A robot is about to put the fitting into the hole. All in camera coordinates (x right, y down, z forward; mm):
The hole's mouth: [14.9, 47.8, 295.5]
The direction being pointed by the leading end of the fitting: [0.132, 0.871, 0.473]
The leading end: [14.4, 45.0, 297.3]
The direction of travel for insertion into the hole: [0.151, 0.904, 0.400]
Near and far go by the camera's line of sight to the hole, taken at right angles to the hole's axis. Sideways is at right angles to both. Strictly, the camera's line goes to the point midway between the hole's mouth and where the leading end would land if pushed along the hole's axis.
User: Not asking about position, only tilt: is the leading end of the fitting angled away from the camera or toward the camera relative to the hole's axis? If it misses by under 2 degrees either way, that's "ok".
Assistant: Away
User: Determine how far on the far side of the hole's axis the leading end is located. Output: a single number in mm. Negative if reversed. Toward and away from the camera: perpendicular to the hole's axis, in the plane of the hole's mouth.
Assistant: 3
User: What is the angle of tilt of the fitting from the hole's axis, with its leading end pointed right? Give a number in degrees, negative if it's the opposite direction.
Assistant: -1
